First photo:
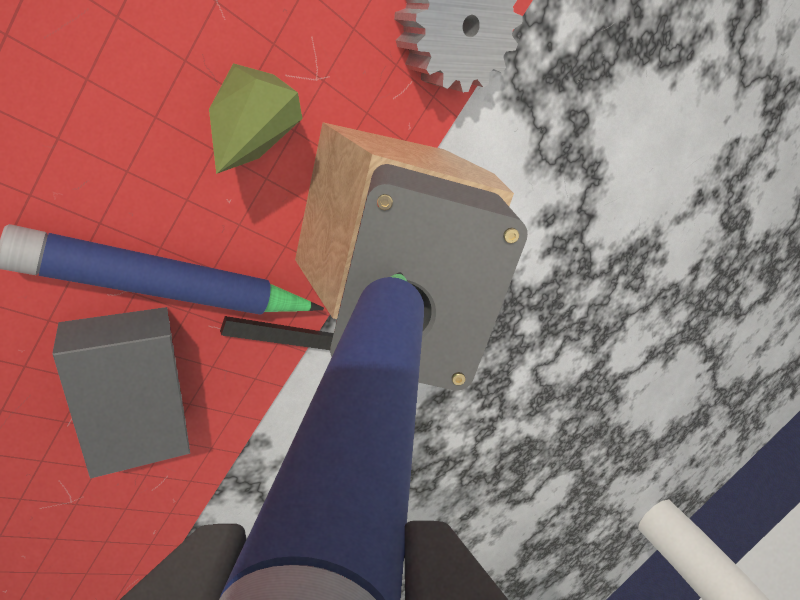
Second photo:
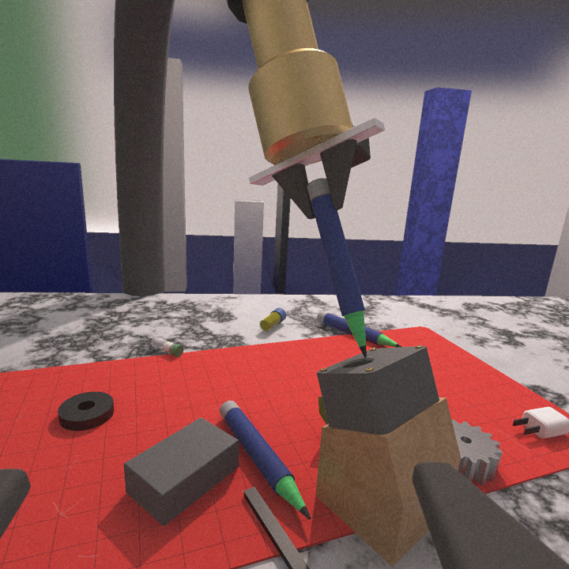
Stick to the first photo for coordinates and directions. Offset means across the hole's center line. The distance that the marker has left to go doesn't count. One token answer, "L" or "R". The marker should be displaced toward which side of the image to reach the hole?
L
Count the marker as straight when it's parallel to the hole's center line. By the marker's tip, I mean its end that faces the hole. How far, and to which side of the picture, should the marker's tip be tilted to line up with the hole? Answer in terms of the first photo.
5° to the left
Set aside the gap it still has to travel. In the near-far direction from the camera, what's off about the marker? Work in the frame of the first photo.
It's too near the camera.
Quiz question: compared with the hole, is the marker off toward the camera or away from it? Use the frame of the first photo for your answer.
Toward it
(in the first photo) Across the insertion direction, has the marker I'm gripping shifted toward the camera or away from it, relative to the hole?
It has shifted toward the camera.
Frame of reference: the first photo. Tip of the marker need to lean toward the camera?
Yes
